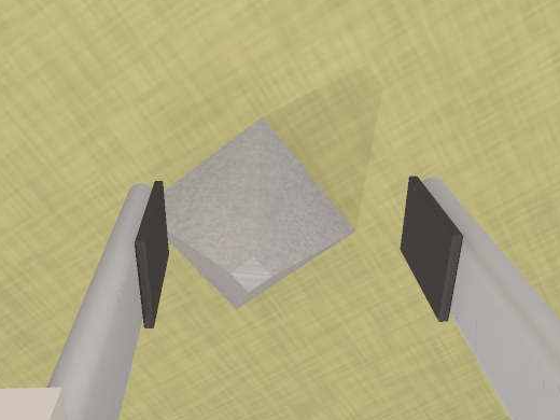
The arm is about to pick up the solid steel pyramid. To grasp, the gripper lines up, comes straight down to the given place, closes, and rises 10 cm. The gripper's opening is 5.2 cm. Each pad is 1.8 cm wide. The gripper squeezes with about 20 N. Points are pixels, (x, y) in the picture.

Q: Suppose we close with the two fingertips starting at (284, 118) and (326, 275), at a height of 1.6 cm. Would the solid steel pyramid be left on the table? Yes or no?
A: Yes
